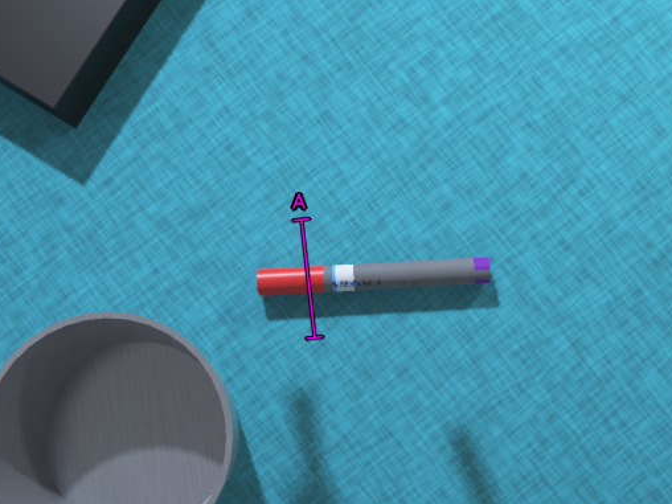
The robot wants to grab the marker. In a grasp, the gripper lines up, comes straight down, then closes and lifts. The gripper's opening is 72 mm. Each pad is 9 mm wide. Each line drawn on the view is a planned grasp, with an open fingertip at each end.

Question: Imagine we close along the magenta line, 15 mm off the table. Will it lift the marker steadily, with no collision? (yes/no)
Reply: no
